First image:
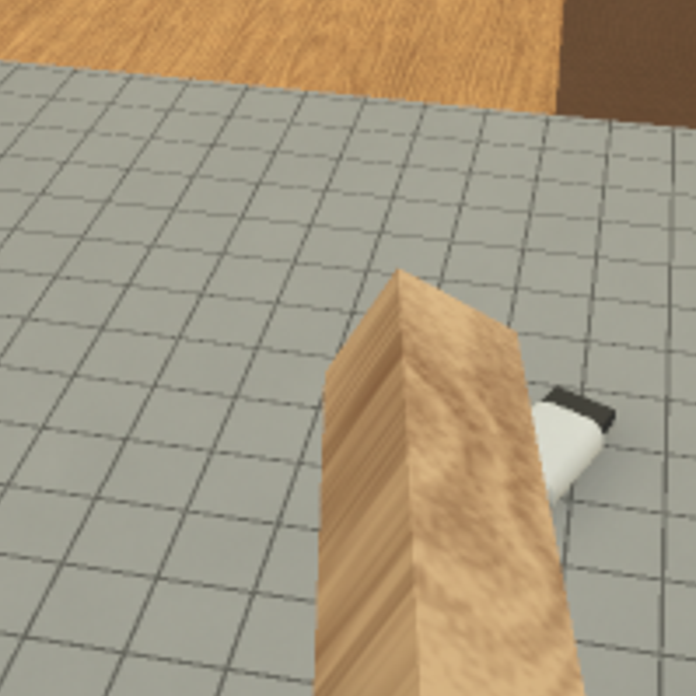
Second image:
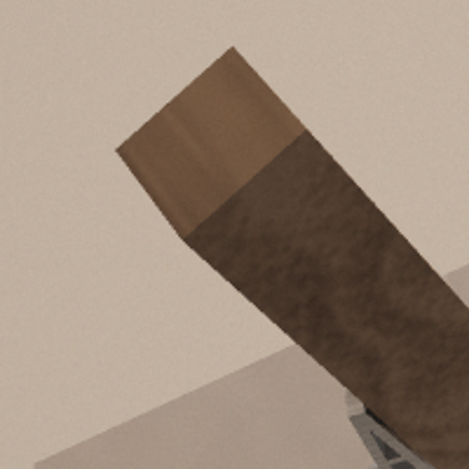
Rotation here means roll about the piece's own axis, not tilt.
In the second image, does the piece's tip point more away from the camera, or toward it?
Toward
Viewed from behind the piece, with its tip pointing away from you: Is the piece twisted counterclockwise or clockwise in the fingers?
Clockwise
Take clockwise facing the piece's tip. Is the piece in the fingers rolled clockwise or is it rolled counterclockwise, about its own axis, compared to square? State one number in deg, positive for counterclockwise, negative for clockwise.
31
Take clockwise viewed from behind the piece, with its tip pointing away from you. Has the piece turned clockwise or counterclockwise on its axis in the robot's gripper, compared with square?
Clockwise
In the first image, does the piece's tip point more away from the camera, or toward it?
Away
